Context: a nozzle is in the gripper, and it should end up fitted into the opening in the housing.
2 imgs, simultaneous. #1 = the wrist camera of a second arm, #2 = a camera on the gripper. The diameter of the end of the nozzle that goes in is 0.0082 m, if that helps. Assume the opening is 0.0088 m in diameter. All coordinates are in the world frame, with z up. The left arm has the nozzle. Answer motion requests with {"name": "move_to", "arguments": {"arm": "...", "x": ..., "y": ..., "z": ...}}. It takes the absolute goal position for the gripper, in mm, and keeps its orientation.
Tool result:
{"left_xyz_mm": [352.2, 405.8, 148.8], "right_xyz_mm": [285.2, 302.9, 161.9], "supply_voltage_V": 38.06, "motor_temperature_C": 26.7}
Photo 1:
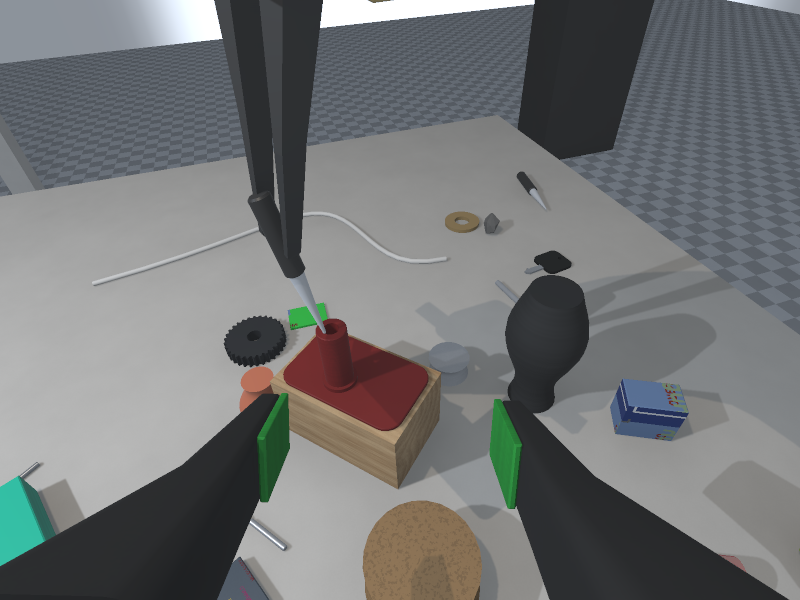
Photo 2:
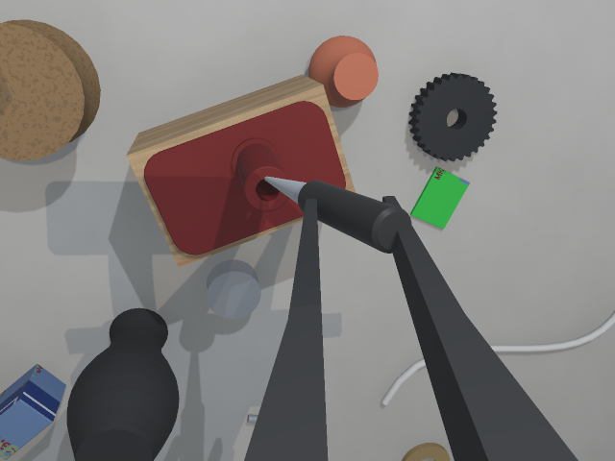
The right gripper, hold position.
{"name": "move_to", "arguments": {"arm": "right", "x": 285.2, "y": 302.9, "z": 161.9}}

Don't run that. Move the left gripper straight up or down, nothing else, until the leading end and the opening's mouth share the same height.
{"name": "move_to", "arguments": {"arm": "left", "x": 352.2, "y": 405.8, "z": 148.4}}
